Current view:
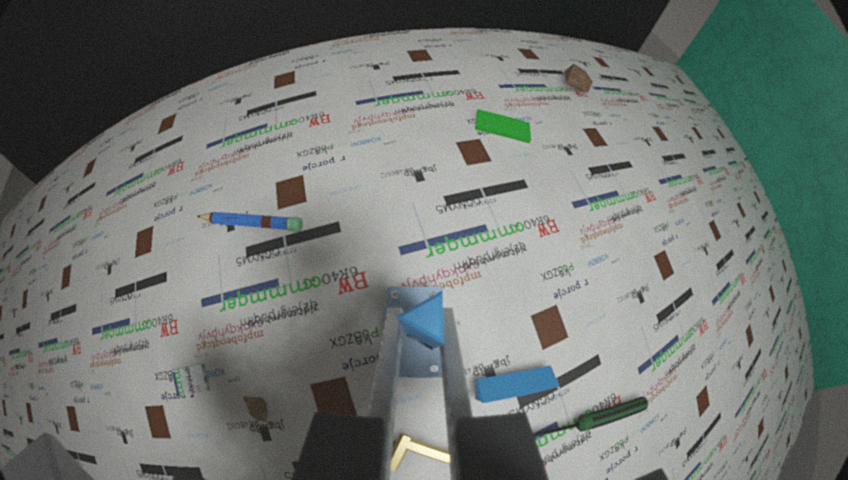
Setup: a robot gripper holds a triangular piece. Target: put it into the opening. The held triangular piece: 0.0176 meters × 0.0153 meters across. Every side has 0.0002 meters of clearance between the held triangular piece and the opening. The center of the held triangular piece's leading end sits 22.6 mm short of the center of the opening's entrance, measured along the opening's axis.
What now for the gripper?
It's lined up and straight, so slide it straight in.
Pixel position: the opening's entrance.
(423, 335)
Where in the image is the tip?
(424, 331)
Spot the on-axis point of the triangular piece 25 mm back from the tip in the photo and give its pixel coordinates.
(425, 326)
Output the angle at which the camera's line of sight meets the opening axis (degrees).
4
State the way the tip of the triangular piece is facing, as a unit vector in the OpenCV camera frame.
[0.00, 0.37, 0.93]
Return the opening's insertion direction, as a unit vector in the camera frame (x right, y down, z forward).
[0.00, 0.37, 0.93]
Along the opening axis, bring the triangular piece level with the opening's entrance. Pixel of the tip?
(423, 334)
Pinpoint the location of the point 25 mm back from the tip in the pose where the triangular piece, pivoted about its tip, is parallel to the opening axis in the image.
(425, 326)
